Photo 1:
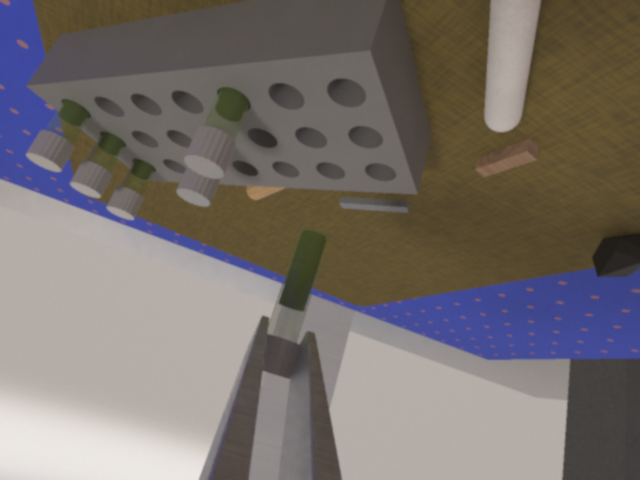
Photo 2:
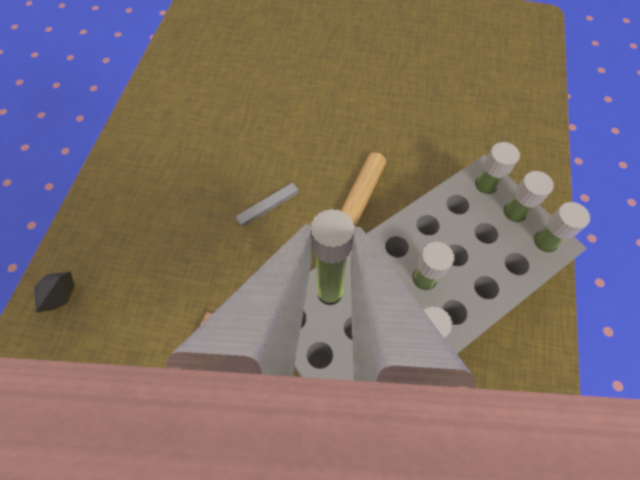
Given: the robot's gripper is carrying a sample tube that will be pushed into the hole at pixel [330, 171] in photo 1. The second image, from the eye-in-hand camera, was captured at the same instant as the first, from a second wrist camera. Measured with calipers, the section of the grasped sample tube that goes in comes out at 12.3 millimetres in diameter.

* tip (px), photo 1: (315,232)
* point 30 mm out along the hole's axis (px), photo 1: (312,228)
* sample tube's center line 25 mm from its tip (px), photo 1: (296,291)
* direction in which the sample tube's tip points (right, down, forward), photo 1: [0.29, -0.91, 0.30]
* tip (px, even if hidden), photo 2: (330,290)
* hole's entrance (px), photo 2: (329,293)
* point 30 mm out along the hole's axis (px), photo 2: (330,273)
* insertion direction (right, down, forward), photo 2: [0.01, 0.43, 0.90]
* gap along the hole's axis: 36 mm
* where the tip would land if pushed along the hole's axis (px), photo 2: (329,312)
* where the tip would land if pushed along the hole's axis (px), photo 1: (337,160)
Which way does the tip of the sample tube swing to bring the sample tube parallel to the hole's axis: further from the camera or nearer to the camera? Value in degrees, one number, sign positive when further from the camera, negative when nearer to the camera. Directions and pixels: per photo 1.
4
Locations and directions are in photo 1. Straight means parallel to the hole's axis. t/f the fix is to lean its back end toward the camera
true
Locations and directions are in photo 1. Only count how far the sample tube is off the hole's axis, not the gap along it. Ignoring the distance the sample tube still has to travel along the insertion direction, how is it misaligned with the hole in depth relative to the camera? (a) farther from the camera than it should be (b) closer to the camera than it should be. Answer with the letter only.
b
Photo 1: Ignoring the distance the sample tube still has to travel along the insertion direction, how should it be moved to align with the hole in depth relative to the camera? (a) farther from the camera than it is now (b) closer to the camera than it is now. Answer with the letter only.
a
